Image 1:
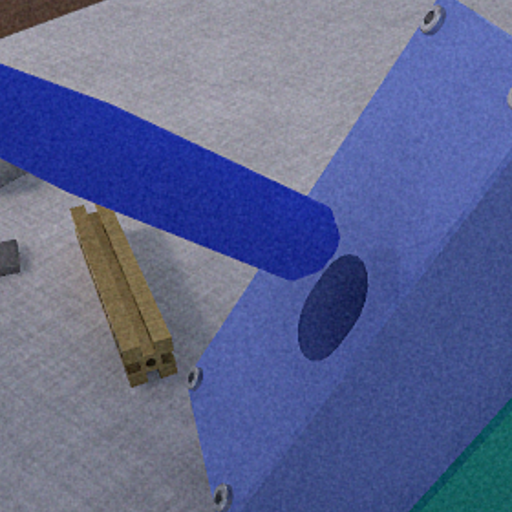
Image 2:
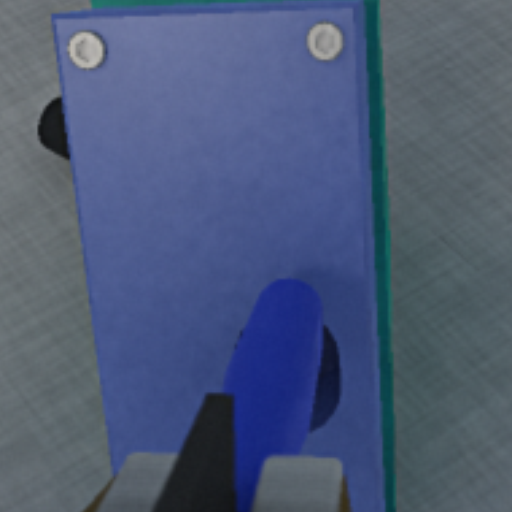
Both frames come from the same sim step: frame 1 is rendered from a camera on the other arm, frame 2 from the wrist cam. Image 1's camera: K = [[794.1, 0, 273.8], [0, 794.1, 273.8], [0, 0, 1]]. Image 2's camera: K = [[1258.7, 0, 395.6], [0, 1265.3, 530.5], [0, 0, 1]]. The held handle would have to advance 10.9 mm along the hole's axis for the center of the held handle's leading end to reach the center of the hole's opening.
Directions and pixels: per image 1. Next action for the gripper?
Roll the held handle 3 degrees counterclockwise, as seen from its tail end. Move the held handle 9.9 mm down in the image and 7.3 mm away from the camera. Then slide it straight in.
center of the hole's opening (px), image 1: [331, 307]
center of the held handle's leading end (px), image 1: [323, 250]
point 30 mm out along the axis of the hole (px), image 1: [202, 261]
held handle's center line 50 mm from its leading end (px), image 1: [75, 142]
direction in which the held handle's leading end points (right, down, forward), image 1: [0.81, 0.32, 0.50]
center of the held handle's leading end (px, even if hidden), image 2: [291, 321]
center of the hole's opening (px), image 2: [287, 373]
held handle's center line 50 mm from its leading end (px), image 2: [265, 408]
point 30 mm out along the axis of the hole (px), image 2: [272, 429]
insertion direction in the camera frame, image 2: [0.00, -0.40, 0.91]
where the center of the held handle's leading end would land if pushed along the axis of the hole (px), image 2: [295, 306]
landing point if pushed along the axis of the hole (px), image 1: [368, 268]

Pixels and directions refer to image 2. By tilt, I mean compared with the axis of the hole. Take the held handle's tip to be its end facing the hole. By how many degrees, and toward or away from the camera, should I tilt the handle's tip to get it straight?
2 degrees, toward the camera.

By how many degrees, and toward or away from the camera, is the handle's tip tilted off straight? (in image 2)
2 degrees, away from the camera.
